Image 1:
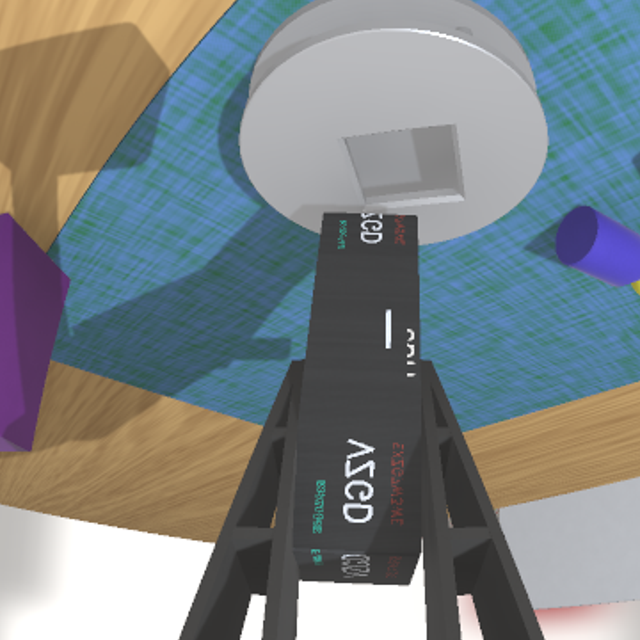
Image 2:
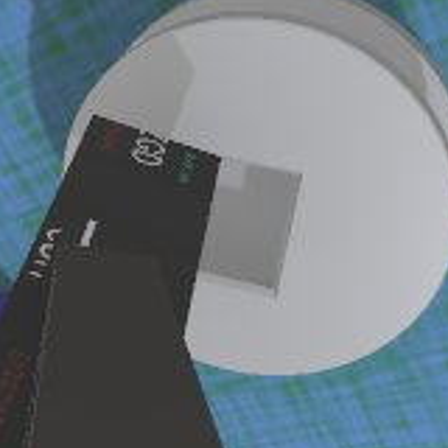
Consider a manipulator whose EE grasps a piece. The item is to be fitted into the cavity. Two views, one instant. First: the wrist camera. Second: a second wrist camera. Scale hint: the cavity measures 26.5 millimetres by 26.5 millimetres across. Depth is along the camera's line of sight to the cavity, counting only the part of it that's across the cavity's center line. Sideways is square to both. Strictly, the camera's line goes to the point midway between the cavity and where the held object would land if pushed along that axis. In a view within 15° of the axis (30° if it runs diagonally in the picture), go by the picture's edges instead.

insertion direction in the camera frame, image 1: [0.02, -0.93, 0.36]
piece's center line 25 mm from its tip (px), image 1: [366, 318]
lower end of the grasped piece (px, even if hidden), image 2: [139, 189]
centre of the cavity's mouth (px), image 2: [217, 223]
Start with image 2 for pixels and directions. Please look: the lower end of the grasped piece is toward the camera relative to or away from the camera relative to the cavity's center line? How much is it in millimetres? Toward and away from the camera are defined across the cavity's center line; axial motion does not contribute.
6 mm toward
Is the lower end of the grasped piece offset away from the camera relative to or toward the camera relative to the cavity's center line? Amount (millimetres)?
6 mm toward
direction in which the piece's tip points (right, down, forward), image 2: [0.21, -0.64, 0.74]
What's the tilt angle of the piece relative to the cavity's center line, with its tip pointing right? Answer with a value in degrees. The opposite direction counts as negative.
-9
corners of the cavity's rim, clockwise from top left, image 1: [343, 141], [451, 128], [460, 198], [365, 208]
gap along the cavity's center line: 14 mm
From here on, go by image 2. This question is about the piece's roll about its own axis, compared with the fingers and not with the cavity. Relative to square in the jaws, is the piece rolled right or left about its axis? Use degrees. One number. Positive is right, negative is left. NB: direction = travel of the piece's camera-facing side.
0
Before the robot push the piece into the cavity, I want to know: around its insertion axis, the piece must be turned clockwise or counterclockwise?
Counterclockwise
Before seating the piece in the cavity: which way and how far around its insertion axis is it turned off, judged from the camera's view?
clockwise 12°
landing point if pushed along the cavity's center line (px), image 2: [161, 156]
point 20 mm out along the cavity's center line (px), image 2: [189, 276]
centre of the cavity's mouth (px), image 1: [405, 170]
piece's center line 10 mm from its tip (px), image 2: [129, 218]
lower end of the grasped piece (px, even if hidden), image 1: [369, 245]
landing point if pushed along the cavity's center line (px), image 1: [370, 206]
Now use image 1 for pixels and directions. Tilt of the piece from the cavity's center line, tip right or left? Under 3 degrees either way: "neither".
neither
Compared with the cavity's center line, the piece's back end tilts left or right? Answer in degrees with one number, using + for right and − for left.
-1
